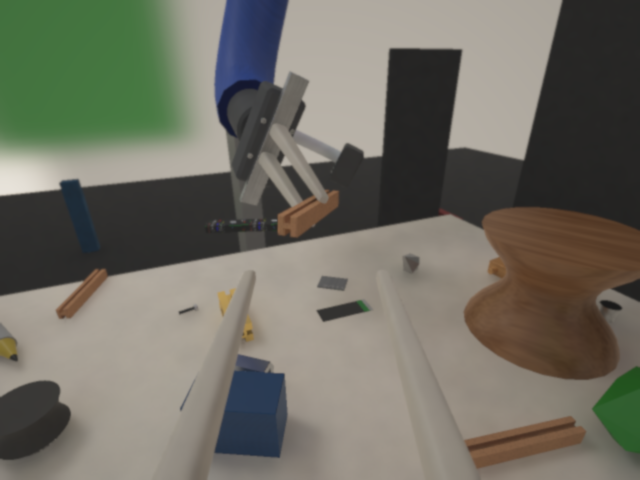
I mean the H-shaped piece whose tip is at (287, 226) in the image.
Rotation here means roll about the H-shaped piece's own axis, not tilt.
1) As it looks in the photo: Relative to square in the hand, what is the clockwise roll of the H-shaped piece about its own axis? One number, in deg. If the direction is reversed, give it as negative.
-25.8
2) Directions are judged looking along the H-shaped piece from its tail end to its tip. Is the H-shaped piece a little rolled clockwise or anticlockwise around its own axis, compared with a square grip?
clockwise
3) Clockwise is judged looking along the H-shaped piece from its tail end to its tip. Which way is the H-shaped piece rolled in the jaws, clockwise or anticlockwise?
clockwise
